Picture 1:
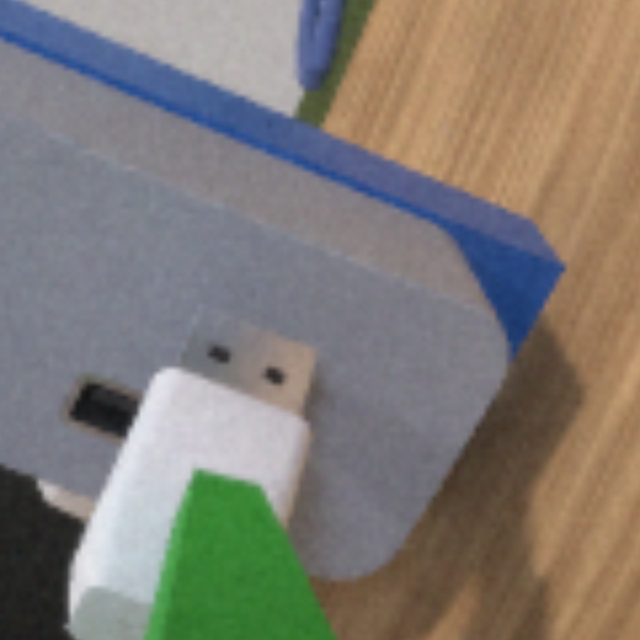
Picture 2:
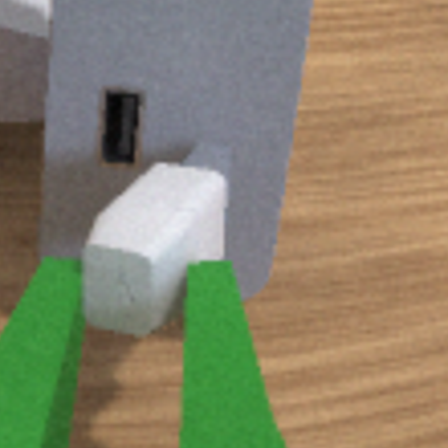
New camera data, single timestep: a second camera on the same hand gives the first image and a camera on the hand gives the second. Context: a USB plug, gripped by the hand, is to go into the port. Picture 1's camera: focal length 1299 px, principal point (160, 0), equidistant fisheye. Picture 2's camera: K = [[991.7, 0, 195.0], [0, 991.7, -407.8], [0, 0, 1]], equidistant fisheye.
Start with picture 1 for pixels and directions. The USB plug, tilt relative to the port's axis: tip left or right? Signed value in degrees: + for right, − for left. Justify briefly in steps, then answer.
Tip at (253, 342)
10 mm back along its center line: (228, 413)
If it were straight, that would be at (260, 394)
The difference has a component of 32.5 px left
At about 11.5 px/mm, that's 32.5 / 11.5 = 2.8 mm
Its tail end leans asin(2.8 / 10) = 16° that way, so its tip points right
Answer: 16
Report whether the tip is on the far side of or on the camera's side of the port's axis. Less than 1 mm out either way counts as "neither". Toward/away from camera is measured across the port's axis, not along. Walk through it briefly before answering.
Picture 1: tip at (253, 342), port at (134, 420)
Picture 2: tip at (214, 182), port at (120, 128)
Let g be the gap along the axis, d the offset away from picture 1's camera, and s the offset to the right in picture 1
s ≈ 11.7 mm
In picture 1 it looks -7.7 mm out along the axis: 0.51 g + 0.86 d - 0.08 s = -7.7
In picture 2 it looks 14.2 mm across the axis (right is positive): -0.86 d + 0.51 s = 14.2
Solving: g = 2.9 mm, d = -9.6 mm
Answer: Camera's side
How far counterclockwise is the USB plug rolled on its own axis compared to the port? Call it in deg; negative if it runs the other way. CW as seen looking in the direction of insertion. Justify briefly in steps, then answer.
Across its tip, its midline runs from (193, 318) to (312, 365)
Matched to the port, that would run from (196, 314) to (309, 369)
So it's rolled about 6° counterclockwise
Answer: 6
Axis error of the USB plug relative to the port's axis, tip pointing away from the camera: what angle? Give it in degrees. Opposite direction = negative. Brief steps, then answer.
Tip at (253, 342)
10 mm back along its center line: (228, 413)
If it were straight, that would be at (260, 394)
The difference has a component of 20.9 px away from the camera
At about 9.81 px/mm, that's 20.9 / 9.81 = 2.1 mm
Its tail end leans asin(2.1 / 10) = 12° that way, so its tip points towards the camera
Answer: -12
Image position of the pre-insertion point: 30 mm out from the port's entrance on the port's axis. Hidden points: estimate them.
(126, 609)
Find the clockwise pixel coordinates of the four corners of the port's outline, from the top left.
(86, 379), (201, 423), (181, 460), (67, 416)
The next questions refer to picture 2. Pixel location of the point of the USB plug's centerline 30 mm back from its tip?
(135, 270)
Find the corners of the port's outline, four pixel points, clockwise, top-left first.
(106, 90), (140, 93), (134, 164), (100, 161)
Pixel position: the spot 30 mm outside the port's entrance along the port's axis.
(99, 253)
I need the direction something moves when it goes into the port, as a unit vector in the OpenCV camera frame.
[0.01, 0.00, 1.00]
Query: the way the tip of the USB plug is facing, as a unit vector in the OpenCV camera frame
[0.31, 0.19, 0.93]
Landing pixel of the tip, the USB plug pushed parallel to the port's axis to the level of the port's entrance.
(214, 171)
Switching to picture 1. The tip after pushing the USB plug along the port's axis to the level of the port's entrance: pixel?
(251, 329)
